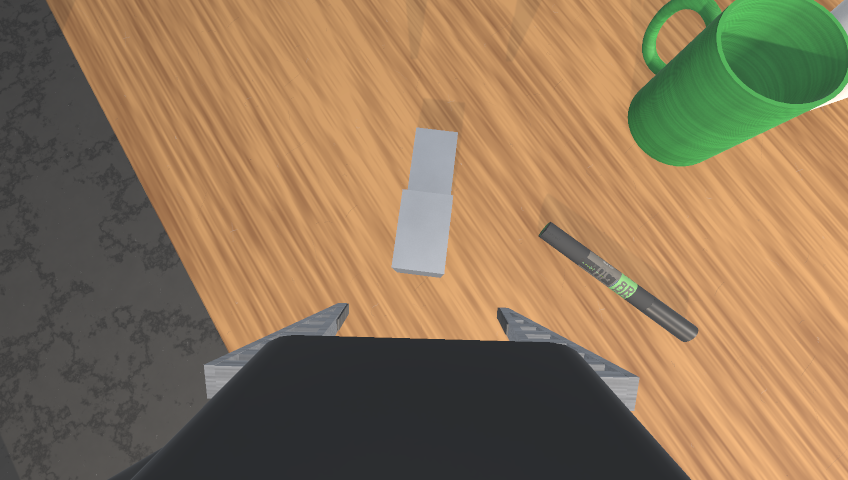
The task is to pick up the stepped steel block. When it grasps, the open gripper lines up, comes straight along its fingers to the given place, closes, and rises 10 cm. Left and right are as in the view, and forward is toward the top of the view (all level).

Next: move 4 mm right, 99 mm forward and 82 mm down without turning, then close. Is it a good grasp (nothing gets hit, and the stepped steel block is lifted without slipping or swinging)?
No

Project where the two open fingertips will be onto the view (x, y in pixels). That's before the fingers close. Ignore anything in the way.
[381, 180] and [474, 183]

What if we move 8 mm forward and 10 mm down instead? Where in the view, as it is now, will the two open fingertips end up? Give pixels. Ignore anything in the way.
[353, 293] and [492, 297]

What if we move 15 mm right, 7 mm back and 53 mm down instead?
[388, 315] and [501, 318]
